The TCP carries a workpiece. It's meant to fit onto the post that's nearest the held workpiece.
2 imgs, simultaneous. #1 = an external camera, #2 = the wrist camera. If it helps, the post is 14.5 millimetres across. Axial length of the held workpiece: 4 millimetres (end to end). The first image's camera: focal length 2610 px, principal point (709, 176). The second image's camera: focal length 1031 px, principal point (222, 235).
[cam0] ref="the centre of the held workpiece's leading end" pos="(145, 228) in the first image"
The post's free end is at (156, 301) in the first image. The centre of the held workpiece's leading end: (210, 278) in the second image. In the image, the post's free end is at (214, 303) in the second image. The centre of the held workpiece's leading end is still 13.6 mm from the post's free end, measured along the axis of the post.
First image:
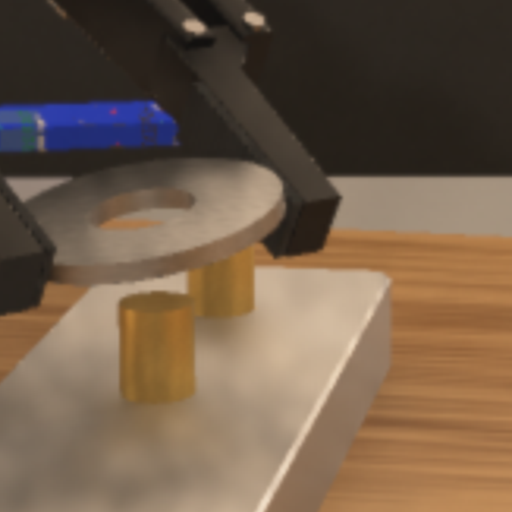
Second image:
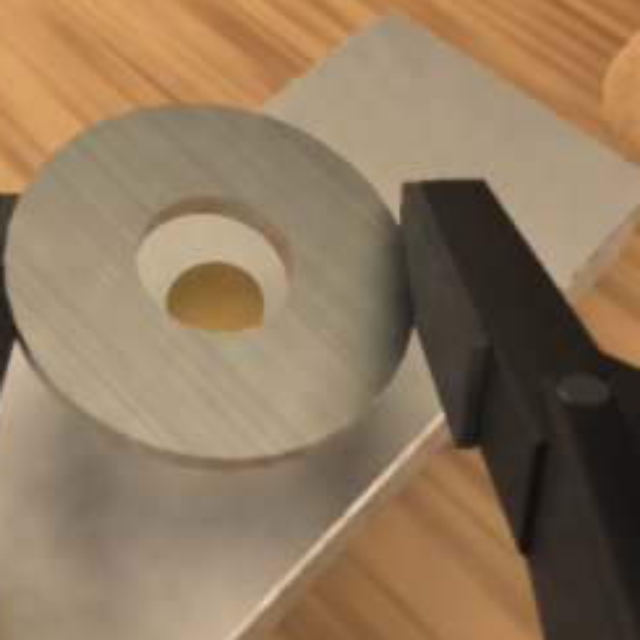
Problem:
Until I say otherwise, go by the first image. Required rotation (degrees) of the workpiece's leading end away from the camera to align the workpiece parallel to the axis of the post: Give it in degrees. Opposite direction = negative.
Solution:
-6

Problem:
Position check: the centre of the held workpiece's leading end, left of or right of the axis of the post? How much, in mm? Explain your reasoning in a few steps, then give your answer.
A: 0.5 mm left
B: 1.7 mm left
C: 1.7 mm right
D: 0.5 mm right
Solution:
Leading end at (145, 228), post at (156, 301)
Gap along the axis ≈ 13.6 mm
Pushed straight on, it lands at (146, 296)
Its miss has a component of 9.2 px left
Scale that way ≈ 5.27 px/mm
Offset = 9.2 / 5.27 = 1.7 mm
Answer: B

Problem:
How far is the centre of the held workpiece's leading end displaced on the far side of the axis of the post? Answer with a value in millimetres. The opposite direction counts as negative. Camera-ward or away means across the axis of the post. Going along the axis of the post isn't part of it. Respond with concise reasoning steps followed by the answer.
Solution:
The first image: leading end at (145, 228), post at (156, 301)
The second image: leading end at (210, 278), post at (214, 303)
Let g be the gap along the axis, d the offset away from the first image's camera, and s the offset to the right in the first image
s ≈ -1.7 mm
In the first image it looks 14.1 mm out along the axis: 0.96 g + 0.28 d = 14.1
In the second image it looks 3.4 mm out along the axis: 0.5 g - 0.73 d + 0.47 s = 3.4
Solving: g = 13.6 mm, d = 3.6 mm
Answer: 3.6

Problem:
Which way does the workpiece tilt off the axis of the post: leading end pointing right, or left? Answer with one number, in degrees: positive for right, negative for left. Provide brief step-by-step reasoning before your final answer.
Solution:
Leading end at (145, 228)
10 mm back along its center line: (136, 180)
If it were straight, that would be at (144, 178)
The difference has a component of 7.9 px left
At about 5.32 px/mm, that's 7.9 / 5.32 = 1.5 mm
Its top leans asin(1.5 / 10) = 9° that way, so its leading end points right
Answer: 9
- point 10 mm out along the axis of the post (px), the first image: (155, 251)
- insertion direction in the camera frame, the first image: [-0.03, 0.97, 0.23]
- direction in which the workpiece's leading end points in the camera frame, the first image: [0.10, 0.93, 0.36]
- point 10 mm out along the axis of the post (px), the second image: (213, 267)
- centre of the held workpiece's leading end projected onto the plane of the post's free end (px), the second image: (212, 326)

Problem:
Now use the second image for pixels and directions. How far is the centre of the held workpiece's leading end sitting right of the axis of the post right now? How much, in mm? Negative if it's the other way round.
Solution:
-0.4

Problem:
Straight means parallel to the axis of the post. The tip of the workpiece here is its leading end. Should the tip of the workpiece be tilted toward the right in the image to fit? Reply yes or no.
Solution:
yes

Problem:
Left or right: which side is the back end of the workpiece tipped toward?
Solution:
Right

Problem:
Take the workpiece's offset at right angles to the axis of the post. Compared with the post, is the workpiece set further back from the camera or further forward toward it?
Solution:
Further forward

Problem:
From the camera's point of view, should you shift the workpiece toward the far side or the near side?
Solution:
The far side
